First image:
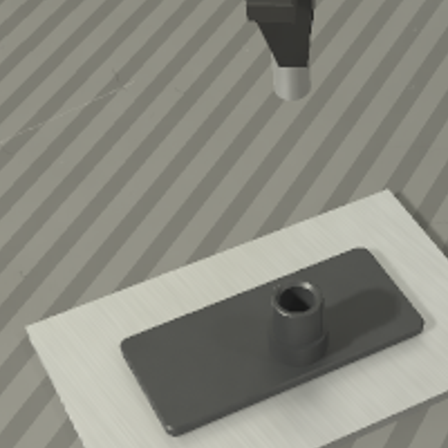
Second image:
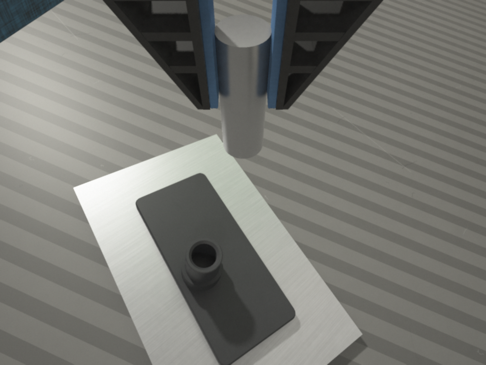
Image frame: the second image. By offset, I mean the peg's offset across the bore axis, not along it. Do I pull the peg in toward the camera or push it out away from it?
Pull it in toward the camera, 1.5 mm.
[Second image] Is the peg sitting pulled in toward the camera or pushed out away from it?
Pushed out away from the camera, 1.5 mm.
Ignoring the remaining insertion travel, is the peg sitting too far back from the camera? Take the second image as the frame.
Yes.
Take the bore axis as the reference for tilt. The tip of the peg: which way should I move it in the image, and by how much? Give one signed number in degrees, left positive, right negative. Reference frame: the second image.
9°
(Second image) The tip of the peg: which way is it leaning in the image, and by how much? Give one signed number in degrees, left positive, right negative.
-9°
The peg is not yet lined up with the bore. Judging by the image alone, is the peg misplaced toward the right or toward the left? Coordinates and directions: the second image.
Toward the right
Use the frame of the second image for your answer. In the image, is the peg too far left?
No
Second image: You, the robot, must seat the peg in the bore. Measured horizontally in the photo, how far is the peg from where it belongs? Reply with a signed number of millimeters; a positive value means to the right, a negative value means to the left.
+5.3 mm
